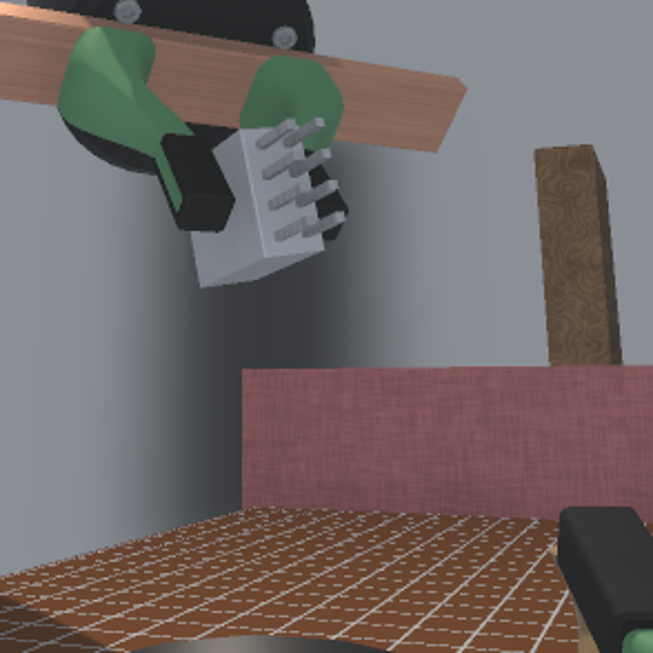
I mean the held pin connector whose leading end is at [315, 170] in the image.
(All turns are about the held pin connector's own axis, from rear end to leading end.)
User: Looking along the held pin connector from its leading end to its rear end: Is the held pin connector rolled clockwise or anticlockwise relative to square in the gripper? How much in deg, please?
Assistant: 10 degrees anticlockwise
